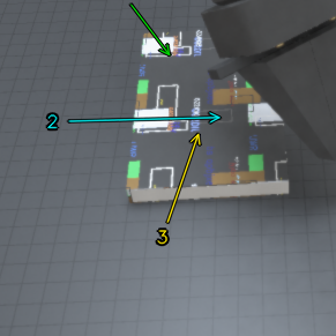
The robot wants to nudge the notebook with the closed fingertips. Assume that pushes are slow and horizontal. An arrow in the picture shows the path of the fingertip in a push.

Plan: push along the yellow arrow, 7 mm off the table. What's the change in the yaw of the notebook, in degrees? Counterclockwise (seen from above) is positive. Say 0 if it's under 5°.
0
